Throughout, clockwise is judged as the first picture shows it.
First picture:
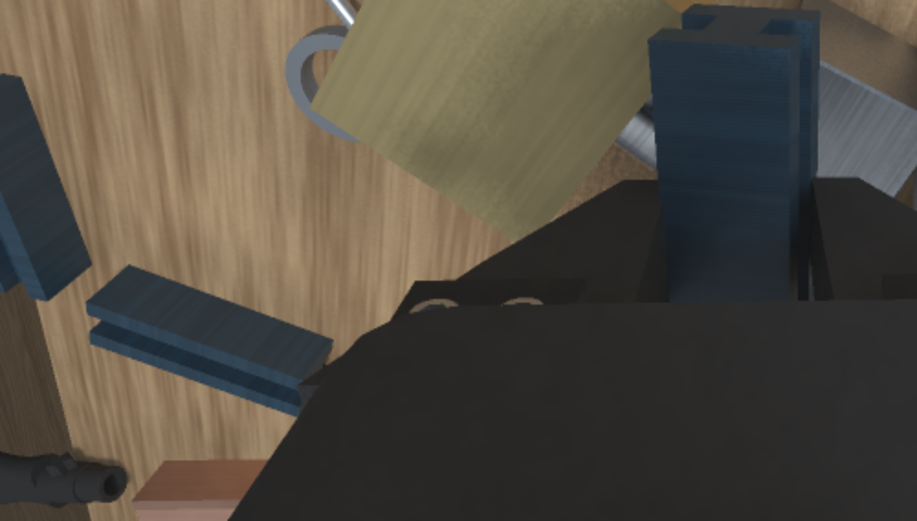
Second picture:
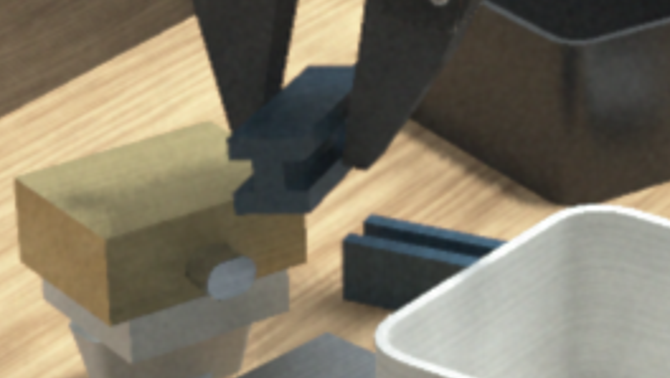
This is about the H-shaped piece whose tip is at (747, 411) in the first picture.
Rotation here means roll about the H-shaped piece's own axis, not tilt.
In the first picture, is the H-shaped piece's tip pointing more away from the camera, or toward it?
Away
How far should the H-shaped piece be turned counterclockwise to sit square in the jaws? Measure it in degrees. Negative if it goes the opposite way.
+15
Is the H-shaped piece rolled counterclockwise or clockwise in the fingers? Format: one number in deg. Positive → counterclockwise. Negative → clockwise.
-15
